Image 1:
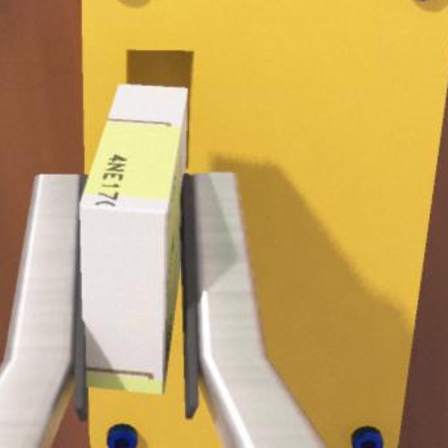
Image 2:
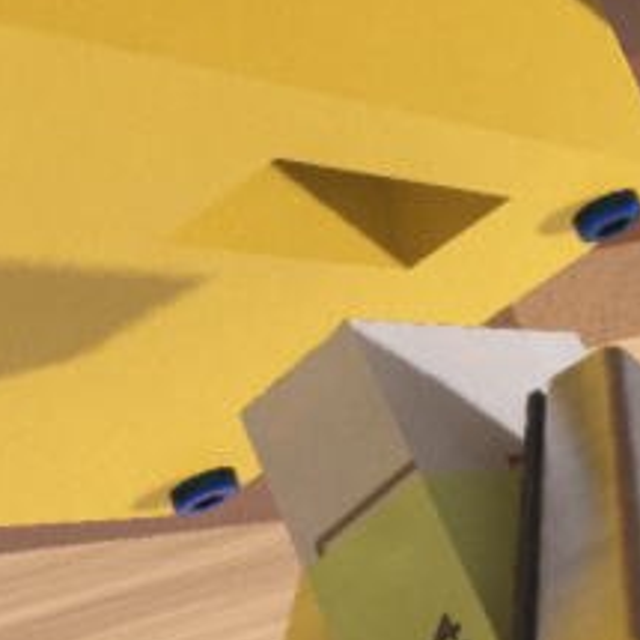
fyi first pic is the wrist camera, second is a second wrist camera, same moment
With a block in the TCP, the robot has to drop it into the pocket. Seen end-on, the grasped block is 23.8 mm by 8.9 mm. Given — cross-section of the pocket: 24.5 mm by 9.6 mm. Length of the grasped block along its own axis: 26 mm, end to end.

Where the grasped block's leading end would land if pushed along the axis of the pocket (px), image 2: (362, 213)

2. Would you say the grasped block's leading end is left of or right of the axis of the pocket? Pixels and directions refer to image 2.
Right

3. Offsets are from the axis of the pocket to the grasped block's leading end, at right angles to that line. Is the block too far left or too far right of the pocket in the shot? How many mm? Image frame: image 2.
Right, 0.9 mm

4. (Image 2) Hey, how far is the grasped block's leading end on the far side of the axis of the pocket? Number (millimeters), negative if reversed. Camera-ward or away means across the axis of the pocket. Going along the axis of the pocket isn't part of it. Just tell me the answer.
0.0
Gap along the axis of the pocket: 10.5 mm

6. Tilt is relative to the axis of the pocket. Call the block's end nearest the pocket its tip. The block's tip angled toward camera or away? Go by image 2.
away

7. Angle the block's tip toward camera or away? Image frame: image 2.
toward
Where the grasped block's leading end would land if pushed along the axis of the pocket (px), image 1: (153, 123)
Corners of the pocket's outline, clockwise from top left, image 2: (158, 244), (276, 157), (512, 197), (408, 270)

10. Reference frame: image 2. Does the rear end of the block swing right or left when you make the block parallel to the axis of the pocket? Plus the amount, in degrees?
5 degrees left

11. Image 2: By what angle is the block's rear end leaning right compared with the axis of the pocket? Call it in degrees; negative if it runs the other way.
5
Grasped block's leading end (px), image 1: (152, 164)
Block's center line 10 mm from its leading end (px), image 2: (490, 517)
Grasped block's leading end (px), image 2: (418, 367)
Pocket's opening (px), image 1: (158, 126)
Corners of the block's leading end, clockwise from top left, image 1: (119, 83), (187, 87), (184, 241), (120, 236)
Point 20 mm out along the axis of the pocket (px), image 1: (157, 212)
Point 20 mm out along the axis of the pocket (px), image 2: (459, 524)
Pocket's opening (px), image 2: (348, 219)
